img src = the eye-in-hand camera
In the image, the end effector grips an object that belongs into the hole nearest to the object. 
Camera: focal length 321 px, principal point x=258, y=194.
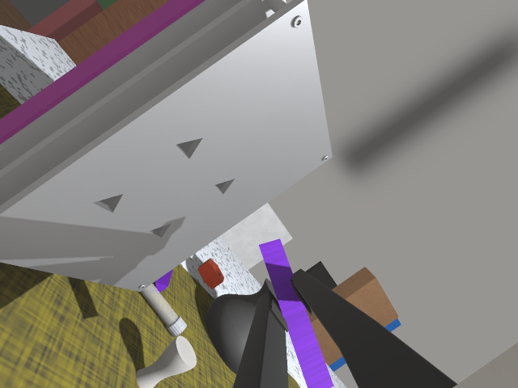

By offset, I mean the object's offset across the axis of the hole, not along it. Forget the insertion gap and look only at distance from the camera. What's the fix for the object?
Move it toward the camera.
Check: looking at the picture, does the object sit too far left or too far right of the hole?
Too far right
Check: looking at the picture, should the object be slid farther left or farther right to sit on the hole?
Farther left
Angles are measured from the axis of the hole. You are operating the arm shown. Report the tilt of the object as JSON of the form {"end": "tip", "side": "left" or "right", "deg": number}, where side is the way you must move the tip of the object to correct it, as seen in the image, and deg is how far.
{"end": "tip", "side": "left", "deg": 14}
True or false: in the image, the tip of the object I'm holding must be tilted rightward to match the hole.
False
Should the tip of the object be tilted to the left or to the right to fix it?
The tip should be tilted to the left.
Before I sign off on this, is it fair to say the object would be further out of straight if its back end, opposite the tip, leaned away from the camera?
Yes
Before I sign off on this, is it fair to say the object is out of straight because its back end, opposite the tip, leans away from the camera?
Yes
